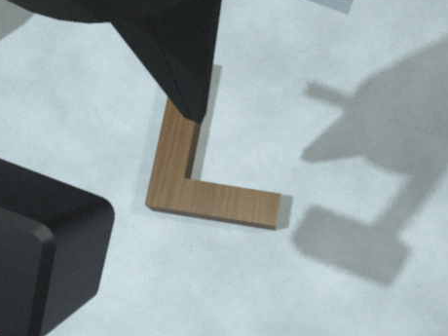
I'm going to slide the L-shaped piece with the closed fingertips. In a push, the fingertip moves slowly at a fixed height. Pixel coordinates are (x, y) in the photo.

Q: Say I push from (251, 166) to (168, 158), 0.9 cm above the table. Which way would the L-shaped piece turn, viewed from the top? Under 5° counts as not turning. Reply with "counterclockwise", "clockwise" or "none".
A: none
